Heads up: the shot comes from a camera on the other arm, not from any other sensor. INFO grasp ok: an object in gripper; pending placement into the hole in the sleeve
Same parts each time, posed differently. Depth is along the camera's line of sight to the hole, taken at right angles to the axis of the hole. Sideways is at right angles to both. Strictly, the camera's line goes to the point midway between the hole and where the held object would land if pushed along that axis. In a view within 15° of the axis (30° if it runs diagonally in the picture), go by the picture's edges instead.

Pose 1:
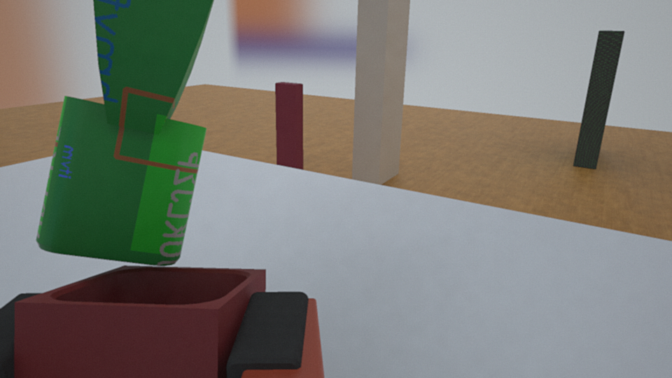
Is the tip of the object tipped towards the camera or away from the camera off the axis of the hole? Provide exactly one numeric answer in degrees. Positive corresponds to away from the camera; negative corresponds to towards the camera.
5
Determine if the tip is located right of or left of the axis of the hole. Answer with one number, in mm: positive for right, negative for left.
-7.7
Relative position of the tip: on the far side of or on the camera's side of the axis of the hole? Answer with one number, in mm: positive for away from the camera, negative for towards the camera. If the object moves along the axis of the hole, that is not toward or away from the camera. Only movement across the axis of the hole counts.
14.2
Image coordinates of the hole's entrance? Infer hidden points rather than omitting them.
[161, 282]
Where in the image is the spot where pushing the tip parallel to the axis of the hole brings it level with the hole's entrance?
[115, 270]

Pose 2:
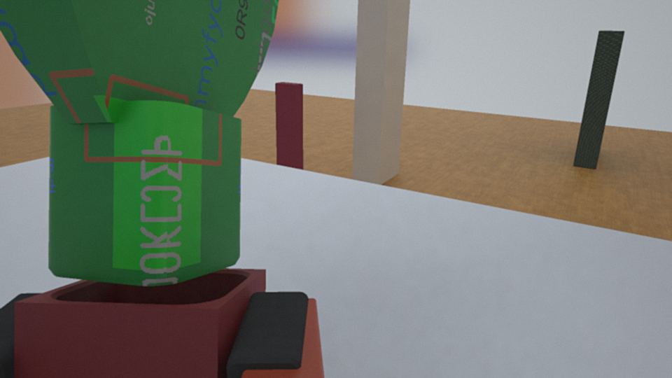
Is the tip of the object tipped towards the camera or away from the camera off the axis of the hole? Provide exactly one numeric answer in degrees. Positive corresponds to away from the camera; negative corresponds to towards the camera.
0
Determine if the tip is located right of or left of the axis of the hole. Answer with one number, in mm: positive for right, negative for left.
-1.6
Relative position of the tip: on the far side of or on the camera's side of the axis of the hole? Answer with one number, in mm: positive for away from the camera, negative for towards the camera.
-1.2
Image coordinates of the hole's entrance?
[161, 282]
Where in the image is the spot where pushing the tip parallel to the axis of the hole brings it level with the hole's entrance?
[151, 285]

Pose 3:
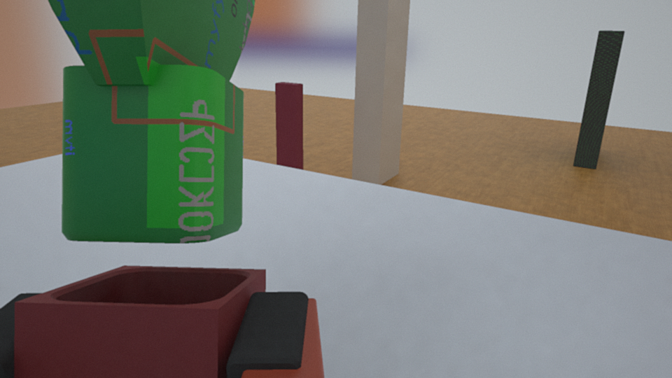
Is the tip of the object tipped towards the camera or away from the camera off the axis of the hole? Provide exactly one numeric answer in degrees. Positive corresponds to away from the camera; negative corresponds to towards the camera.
0
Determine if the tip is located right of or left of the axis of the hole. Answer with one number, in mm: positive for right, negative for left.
-0.2
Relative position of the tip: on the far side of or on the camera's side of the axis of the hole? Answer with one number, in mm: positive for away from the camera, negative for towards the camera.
-0.5
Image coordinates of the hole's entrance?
[161, 282]
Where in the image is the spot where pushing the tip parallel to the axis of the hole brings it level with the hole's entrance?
[160, 283]

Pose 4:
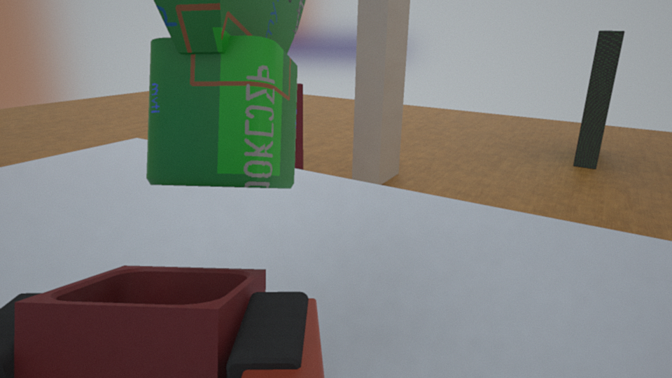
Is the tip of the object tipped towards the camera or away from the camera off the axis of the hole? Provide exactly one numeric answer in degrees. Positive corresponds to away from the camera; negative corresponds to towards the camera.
-1
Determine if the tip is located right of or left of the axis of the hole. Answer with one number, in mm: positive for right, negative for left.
10.8
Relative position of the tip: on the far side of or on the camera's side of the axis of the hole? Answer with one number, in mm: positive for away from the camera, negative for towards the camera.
8.8
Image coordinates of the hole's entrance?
[161, 282]
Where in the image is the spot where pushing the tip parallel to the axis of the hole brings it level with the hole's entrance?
[224, 270]

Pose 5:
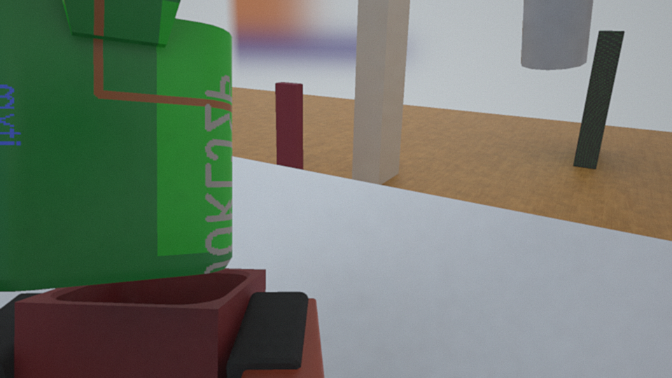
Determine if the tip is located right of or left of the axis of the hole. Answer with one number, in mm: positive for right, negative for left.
-6.1
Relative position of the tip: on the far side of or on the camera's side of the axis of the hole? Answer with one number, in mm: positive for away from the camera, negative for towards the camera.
-24.5
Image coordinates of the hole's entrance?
[161, 282]
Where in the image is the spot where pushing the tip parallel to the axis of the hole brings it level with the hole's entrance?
[112, 330]

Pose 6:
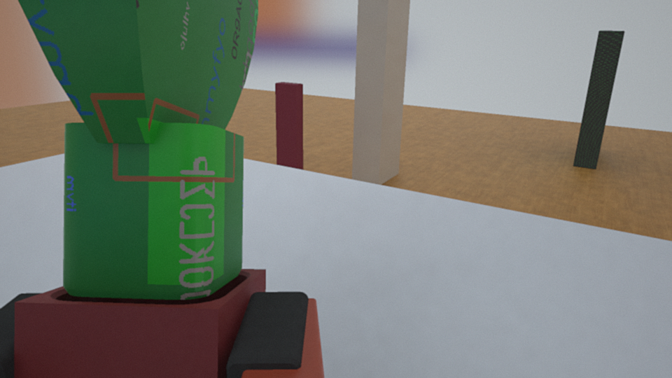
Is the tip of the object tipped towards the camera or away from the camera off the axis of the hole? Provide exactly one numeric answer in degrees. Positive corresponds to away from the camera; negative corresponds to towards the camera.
0
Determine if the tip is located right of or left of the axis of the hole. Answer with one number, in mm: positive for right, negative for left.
0.0
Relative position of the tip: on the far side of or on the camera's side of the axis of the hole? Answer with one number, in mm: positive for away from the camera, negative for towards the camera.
0.0
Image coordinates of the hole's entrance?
[161, 282]
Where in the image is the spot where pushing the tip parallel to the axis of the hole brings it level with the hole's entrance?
[161, 282]
